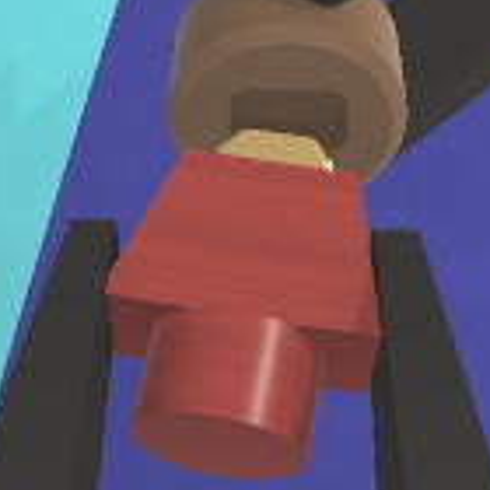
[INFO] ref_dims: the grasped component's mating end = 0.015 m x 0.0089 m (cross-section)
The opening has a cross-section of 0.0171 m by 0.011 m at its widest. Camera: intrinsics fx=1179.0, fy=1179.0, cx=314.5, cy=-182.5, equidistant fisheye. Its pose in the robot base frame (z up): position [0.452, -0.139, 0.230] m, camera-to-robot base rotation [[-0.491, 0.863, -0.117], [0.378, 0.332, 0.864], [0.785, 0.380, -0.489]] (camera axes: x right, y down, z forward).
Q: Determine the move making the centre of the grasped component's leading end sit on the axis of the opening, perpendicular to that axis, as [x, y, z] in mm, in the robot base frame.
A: [1.5, 2.5, 1.5]
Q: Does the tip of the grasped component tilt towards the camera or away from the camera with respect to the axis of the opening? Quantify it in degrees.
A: 13 degrees towards
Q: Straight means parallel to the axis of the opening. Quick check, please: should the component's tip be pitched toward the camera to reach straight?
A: No
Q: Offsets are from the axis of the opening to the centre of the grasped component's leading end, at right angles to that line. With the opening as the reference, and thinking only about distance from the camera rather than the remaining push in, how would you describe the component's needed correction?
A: Further from the camera
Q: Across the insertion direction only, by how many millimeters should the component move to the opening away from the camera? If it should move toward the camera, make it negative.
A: +3 mm
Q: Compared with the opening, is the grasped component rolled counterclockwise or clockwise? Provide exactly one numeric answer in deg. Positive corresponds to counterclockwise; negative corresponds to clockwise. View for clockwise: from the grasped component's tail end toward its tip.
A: 0
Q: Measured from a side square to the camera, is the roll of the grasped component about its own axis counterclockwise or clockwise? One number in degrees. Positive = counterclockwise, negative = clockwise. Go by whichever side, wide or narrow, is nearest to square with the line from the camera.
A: 5
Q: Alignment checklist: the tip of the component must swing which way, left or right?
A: left
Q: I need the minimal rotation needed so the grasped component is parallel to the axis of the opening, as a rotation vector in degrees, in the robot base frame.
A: [0, -11, -12]
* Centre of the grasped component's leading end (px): (278, 146)
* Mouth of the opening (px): (289, 120)
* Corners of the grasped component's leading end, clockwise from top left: (239, 127), (318, 138), (316, 165), (239, 154)
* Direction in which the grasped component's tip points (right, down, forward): [0.14, -0.61, 0.78]
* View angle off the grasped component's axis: 55 degrees
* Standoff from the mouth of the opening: 9 mm
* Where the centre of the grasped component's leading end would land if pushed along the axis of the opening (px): (278, 104)
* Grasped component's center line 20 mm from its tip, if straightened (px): (278, 255)
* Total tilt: 16 degrees
